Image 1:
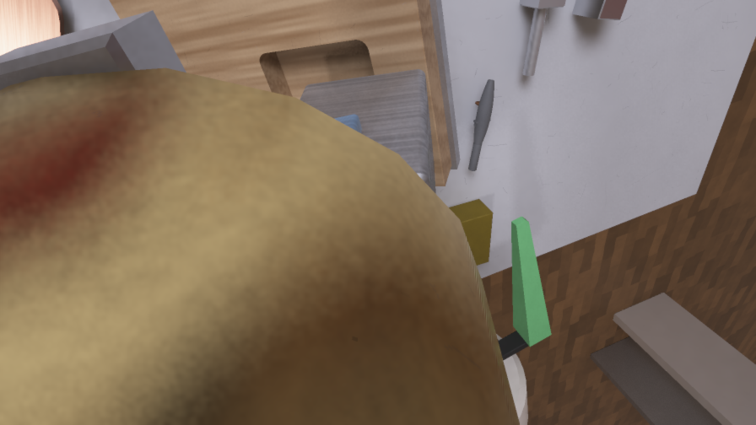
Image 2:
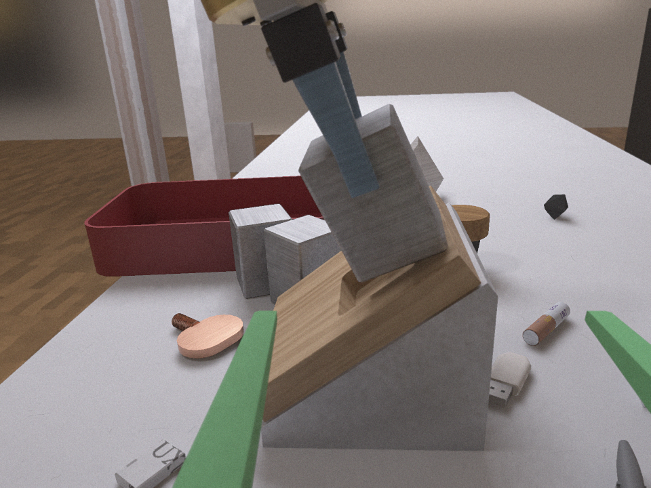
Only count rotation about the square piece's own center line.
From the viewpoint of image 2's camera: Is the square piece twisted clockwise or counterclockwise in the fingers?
clockwise
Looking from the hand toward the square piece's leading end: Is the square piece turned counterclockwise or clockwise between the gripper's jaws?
clockwise
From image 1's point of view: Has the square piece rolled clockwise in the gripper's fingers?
yes
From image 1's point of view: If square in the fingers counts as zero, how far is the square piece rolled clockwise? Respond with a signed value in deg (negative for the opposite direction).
3
